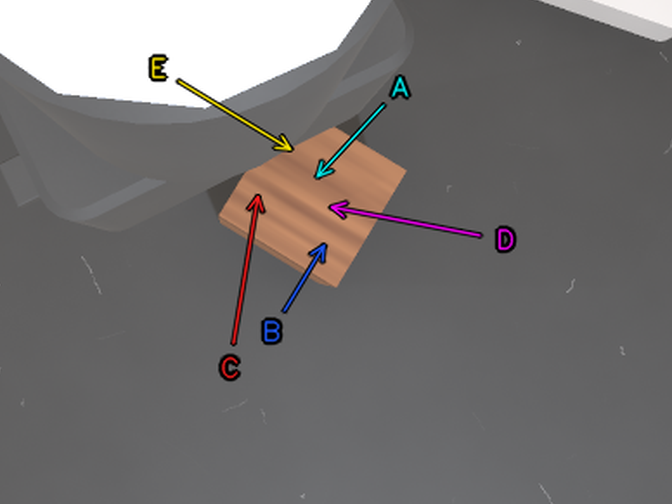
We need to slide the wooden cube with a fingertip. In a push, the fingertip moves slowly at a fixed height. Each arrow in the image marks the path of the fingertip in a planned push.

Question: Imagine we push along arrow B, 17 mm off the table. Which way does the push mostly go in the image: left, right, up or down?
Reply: up

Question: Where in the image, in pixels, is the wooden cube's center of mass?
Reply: (305, 198)

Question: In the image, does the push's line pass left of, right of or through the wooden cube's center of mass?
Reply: Right of it

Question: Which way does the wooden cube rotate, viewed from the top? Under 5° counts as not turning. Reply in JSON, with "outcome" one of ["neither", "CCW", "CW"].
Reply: {"outcome": "CCW"}
